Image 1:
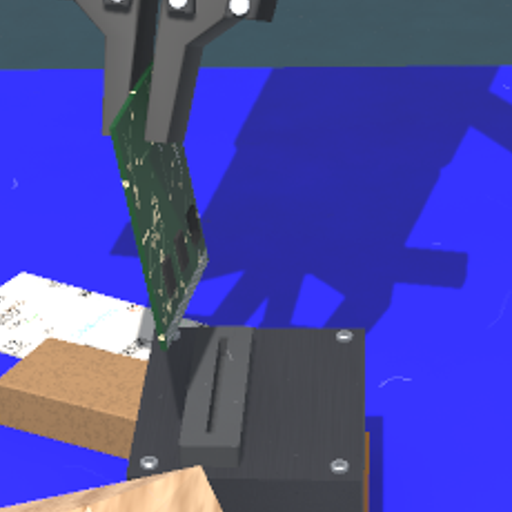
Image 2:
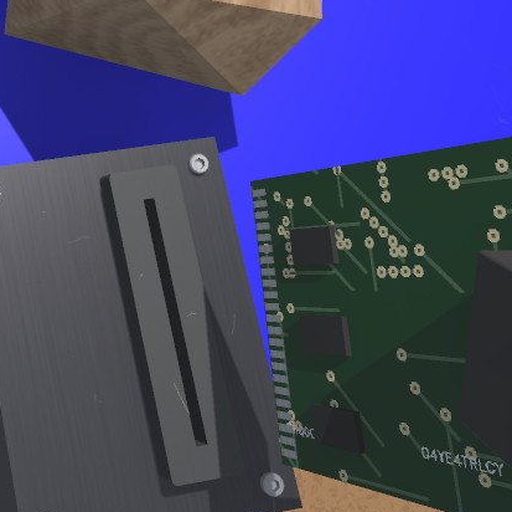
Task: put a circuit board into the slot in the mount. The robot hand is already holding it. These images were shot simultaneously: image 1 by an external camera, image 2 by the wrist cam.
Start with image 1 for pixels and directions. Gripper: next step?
Swing the circuit board's tail end 9° to the right, pivoting on its leading end. Twist it 8° anticlockwise, as seen from its tail end. Move the circuit board 7.3 mm to the right. Then slide it straight in.

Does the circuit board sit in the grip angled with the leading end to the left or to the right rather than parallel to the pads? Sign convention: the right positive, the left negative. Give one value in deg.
+14
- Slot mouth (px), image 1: [217, 383]
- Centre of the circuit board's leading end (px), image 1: [186, 304]
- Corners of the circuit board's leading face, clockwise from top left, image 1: [202, 261], [208, 261], [167, 350], [161, 350]
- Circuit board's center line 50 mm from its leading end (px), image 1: [146, 128]
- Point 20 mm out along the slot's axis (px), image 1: [214, 316]
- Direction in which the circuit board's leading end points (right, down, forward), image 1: [0.23, 0.88, 0.40]
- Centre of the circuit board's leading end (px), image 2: [268, 316]
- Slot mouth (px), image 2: [174, 318]
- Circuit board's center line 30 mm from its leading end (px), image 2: [408, 325]
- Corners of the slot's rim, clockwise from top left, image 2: [143, 199], [154, 197], [207, 444], [196, 446]
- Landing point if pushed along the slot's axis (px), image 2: [207, 310]
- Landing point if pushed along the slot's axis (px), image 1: [189, 384]

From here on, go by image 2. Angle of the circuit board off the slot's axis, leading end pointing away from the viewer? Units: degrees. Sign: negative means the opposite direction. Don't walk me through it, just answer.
-9

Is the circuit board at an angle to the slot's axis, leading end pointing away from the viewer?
No
